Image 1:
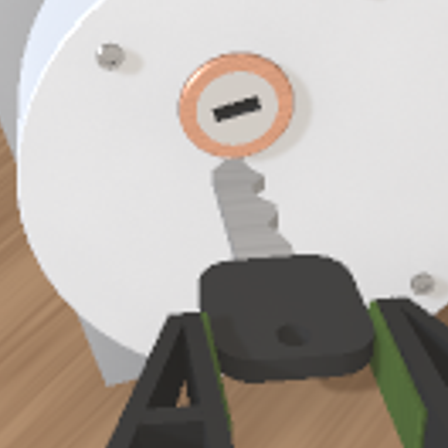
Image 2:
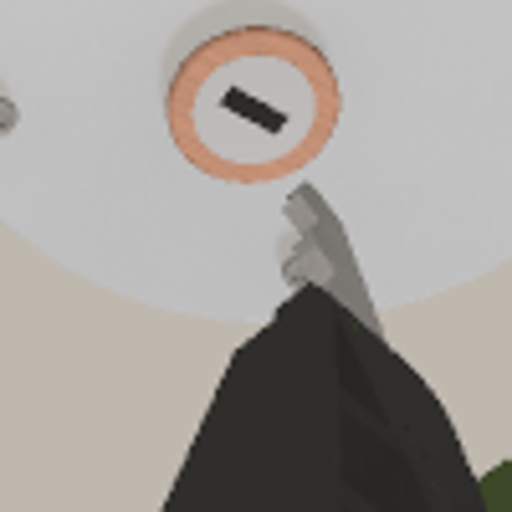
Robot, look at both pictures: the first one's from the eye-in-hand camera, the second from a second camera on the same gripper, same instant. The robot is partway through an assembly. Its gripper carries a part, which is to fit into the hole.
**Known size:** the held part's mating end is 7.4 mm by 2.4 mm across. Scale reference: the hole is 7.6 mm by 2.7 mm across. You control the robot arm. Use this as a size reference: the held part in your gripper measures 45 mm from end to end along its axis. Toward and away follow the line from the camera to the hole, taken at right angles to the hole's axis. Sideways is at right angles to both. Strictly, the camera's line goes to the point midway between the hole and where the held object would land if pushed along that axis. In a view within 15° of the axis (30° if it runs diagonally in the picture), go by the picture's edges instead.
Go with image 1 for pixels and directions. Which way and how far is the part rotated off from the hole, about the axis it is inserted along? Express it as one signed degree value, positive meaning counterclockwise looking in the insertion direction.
-14°
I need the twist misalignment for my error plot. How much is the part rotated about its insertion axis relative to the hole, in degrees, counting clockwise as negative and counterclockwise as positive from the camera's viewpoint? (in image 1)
-14°
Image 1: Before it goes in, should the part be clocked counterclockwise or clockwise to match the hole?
counterclockwise
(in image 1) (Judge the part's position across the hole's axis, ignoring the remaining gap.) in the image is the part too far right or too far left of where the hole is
too far left
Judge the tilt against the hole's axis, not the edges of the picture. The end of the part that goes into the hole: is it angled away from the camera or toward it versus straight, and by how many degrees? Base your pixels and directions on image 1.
Toward the camera, 2°
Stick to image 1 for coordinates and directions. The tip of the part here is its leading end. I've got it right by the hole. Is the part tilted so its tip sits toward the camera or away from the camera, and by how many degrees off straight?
Tip toward the camera, 2°
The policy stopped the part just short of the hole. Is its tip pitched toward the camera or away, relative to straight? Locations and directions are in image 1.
Its tip is pitched toward the camera.
